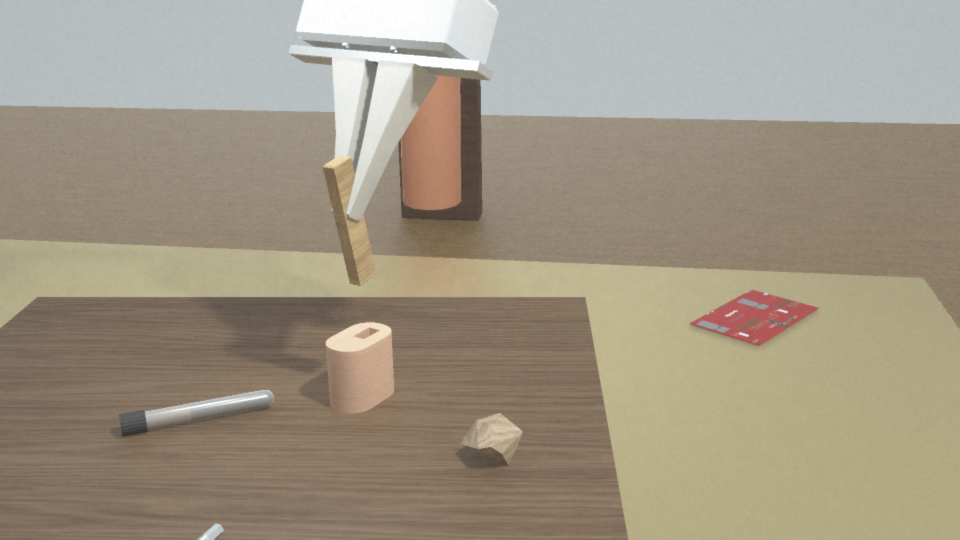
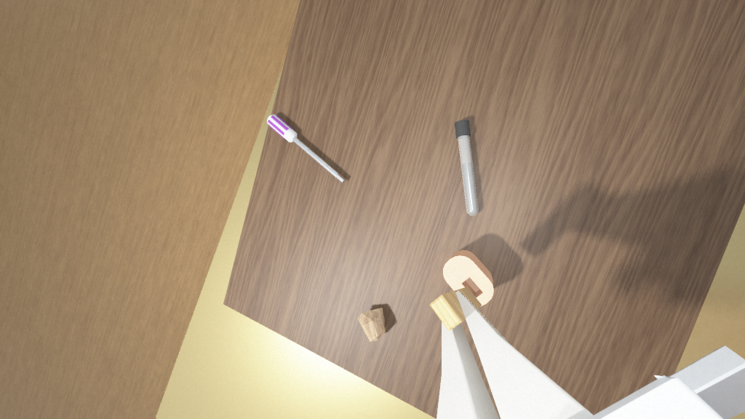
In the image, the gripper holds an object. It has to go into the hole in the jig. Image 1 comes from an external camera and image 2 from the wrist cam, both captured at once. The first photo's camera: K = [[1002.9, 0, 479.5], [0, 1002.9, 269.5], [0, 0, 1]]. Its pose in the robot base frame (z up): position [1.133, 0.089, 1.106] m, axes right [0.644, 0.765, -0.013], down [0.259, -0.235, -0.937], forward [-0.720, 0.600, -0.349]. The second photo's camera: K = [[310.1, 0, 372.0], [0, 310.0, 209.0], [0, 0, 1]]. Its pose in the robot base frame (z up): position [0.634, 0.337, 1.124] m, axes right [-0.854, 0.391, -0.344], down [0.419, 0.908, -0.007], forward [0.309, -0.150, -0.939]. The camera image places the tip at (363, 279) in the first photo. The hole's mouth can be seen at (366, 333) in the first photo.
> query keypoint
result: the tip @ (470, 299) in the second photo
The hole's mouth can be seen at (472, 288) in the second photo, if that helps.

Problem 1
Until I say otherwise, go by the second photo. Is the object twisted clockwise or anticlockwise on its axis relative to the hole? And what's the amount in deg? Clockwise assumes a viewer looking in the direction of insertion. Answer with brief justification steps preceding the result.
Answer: Across its tip, its midline runs from (463, 291) to (476, 307)
Matched to the hole, that would run from (463, 291) to (476, 307)
So it's rolled about 0°
So: 0 degrees
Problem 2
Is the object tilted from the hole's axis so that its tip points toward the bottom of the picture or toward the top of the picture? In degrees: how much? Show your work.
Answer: Tip at (470, 299)
50 mm back along its center line: (455, 307)
If it were straight, that would be at (465, 323)
The difference has a component of 14.6 px toward the top of the picture
At about 1.82 px/mm, that's 14.6 / 1.82 = 8.0 mm
Its back end leans asin(8.0 / 50) = 9° that way, so its tip points toward the bottom of the picture
So: Down, 9 degrees
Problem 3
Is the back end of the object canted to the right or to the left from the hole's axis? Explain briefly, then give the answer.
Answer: Tip at (470, 299)
50 mm back along its center line: (455, 307)
If it were straight, that would be at (465, 323)
The difference has a component of 10.1 px to the left
At about 1.89 px/mm, that's 10.1 / 1.89 = 5.3 mm
Its back end leans asin(5.3 / 50) = 6° that way, so its tip points to the right
So: Left
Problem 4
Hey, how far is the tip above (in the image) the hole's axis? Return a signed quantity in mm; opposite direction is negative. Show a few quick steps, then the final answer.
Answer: Tip at (470, 299), hole at (472, 288)
Gap along the axis ≈ 34.2 mm
Pushed straight in, it lands at (472, 287)
Its miss has a component of 0.1 px toward the top of the picture
Scale that way ≈ 1.25 px/mm
Offset = 0.1 / 1.25 = 0.1 mm
So: 0.1
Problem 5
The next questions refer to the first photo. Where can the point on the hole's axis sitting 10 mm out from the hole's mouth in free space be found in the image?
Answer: (365, 317)
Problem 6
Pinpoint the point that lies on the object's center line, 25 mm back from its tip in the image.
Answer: (354, 242)
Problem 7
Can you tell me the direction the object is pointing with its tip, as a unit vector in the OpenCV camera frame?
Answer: [0.14, 0.87, 0.48]
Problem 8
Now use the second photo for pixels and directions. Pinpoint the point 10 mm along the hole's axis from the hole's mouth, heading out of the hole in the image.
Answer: (471, 290)
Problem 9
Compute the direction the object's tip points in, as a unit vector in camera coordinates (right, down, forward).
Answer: [0.44, 0.17, 0.88]
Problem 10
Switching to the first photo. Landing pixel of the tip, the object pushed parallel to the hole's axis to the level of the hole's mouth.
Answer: (366, 333)
